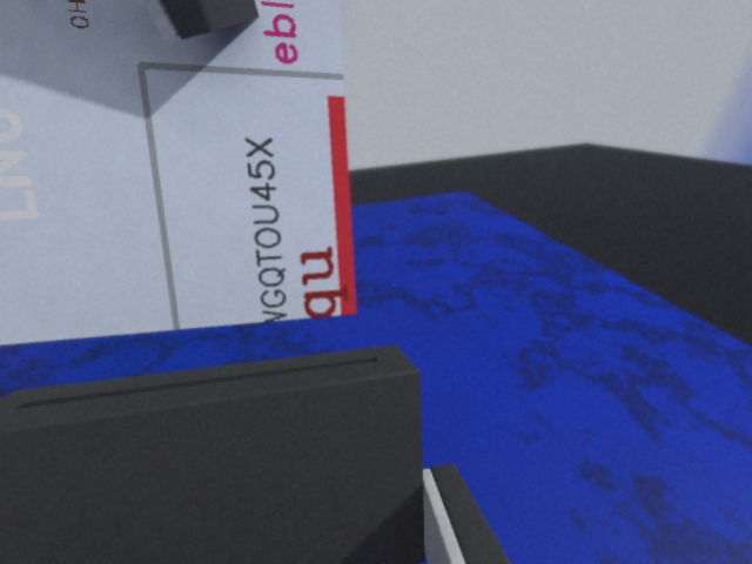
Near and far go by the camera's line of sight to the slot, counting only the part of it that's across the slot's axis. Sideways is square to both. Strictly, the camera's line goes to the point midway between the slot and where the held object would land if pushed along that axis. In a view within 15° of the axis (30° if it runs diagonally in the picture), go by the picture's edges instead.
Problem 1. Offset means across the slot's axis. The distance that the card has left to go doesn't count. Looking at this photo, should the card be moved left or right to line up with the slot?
It should be moved right.
